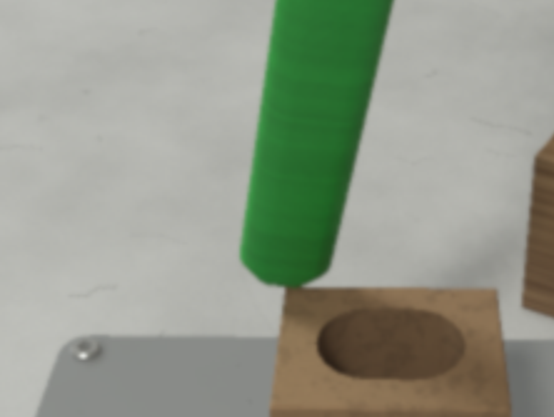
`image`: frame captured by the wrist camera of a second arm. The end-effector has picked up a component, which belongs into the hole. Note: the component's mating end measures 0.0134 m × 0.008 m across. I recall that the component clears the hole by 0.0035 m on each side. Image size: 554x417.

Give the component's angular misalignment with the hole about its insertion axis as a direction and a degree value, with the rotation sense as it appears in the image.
anticlockwise 4 deg

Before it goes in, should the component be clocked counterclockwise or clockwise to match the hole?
clockwise

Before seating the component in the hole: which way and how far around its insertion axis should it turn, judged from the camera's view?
clockwise 4°

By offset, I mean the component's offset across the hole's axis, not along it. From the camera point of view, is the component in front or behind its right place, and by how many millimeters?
Behind, 13.5 mm

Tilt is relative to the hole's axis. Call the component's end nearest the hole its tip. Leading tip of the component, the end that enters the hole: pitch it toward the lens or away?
Toward the lens

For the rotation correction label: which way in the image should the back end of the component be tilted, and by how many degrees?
Left, 9°

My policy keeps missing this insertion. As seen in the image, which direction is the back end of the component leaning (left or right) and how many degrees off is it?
Right, 9 degrees

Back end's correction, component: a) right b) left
b

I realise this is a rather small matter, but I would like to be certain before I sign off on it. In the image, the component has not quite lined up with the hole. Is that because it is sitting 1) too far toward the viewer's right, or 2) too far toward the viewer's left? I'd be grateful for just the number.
2

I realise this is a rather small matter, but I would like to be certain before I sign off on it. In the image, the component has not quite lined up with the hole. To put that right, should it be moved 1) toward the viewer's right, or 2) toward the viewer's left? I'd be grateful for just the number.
1
